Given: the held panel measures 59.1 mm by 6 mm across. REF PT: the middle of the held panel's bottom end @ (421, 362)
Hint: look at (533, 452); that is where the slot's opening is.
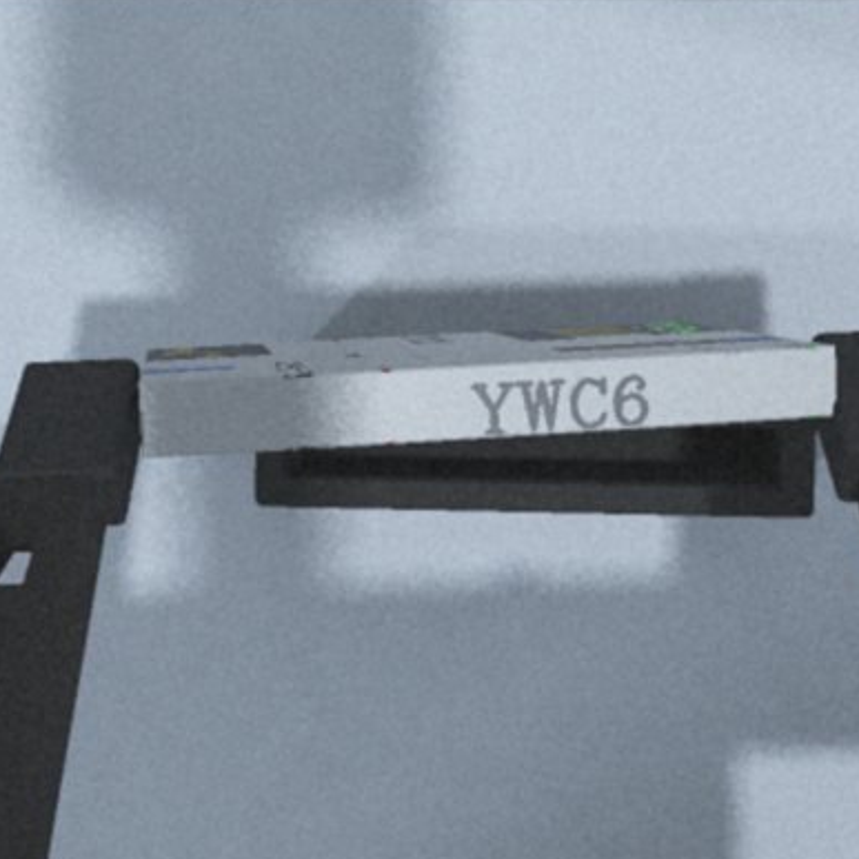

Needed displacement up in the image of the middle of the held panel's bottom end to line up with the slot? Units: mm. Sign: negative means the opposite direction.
-12.3

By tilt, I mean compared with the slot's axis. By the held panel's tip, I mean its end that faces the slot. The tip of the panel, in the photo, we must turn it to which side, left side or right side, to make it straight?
right

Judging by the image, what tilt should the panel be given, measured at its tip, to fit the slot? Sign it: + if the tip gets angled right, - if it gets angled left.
11°

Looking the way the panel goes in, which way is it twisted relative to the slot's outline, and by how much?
Counterclockwise, 3°

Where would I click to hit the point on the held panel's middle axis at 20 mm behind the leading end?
(457, 379)

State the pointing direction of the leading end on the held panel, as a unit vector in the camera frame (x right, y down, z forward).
[-0.15, -0.03, 0.99]

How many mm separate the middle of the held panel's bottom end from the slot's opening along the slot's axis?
Can't tell exactly from nearly end-on: roughly 2 to 21 mm. A side view would settle it.

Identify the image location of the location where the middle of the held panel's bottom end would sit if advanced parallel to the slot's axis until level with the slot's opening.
(426, 350)
